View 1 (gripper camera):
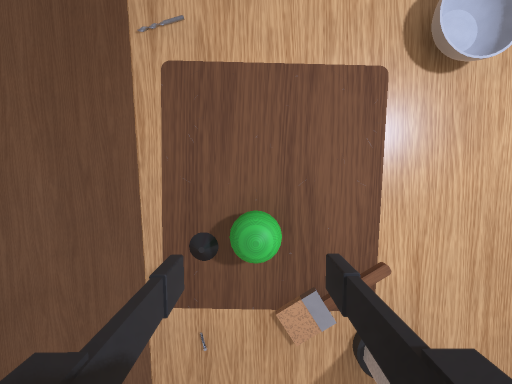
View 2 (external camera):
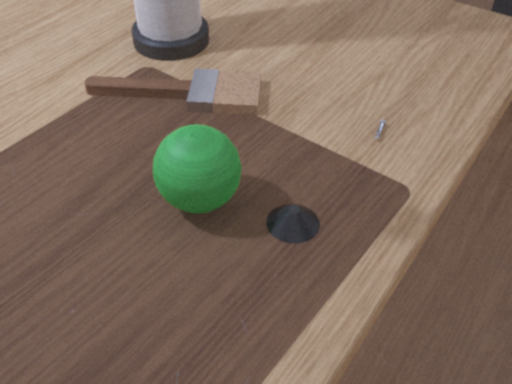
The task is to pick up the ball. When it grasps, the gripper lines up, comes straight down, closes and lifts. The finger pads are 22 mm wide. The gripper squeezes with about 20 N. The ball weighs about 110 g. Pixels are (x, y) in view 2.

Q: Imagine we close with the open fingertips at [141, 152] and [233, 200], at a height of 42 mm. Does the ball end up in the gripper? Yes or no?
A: Yes
